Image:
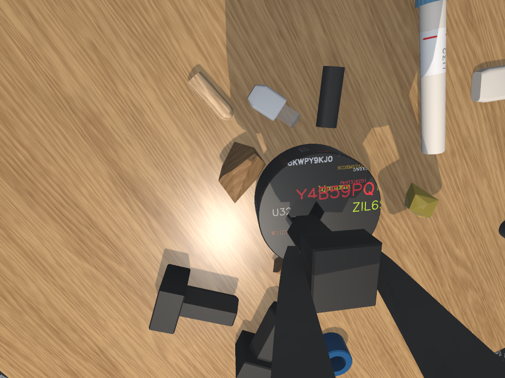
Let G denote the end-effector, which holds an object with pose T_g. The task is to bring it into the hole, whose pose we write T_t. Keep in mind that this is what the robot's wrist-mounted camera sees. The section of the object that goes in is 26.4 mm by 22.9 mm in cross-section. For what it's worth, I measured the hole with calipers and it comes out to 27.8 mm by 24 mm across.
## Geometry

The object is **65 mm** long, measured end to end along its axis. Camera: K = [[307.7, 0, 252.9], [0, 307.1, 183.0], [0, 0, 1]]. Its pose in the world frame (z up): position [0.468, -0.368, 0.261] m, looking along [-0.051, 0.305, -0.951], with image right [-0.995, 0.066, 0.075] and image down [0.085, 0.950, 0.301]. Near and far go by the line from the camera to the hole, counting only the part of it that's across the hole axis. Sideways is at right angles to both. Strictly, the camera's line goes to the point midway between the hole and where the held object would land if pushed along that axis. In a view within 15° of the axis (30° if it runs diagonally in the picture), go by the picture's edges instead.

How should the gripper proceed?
Swing the object's tail end 6° left, pivoting on its tip. Roll it 4° counterclockwise, as seen from its tail end. Shift the object 6.4 mm right and 6.3 mm toward the camera. Then push it straight in.
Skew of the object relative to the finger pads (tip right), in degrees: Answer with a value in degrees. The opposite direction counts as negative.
-10
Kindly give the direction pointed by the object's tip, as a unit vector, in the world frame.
[0.10, 0.04, -0.99]
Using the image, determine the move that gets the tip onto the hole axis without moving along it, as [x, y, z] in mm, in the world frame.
[-3.1, -8.5, 0.0]
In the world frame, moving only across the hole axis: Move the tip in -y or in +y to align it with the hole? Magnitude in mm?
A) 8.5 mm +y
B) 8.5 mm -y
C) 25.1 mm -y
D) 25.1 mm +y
B
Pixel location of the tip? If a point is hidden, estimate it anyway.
[304, 229]
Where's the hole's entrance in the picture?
[305, 214]
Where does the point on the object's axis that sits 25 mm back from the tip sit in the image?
[317, 245]
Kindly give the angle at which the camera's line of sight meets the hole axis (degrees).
27
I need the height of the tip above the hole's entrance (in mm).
8.1
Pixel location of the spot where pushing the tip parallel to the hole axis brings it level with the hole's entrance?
[301, 224]
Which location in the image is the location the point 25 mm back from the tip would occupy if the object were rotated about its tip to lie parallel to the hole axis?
[313, 247]
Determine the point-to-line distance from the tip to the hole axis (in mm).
9.0
